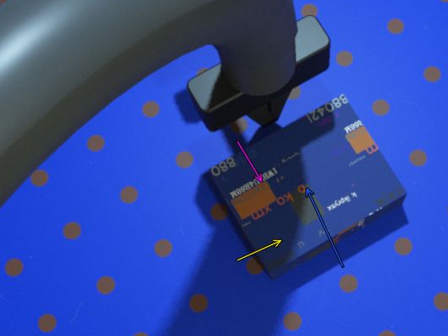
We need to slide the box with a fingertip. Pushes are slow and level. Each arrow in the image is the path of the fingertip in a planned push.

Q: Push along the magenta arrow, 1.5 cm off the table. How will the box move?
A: It slides, and turns counterclockwise by about 10° (seen from above).
